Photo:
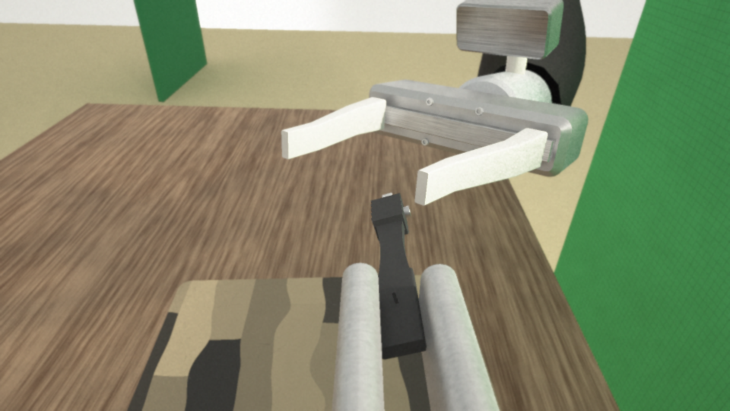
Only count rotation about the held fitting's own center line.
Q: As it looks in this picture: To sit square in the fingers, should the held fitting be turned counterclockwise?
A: No
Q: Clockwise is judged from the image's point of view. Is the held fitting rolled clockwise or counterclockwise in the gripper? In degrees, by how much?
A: Counterclockwise, 17 degrees
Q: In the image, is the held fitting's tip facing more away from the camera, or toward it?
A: Away
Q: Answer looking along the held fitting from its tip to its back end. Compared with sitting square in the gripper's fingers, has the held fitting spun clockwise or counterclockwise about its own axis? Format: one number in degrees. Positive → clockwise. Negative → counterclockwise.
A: 17
